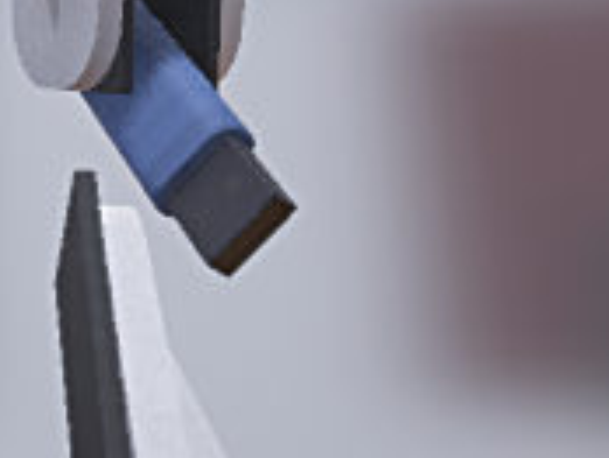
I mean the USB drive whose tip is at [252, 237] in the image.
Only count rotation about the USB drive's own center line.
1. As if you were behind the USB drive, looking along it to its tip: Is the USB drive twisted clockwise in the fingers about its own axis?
no
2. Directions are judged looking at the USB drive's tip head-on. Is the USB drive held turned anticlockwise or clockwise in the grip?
clockwise
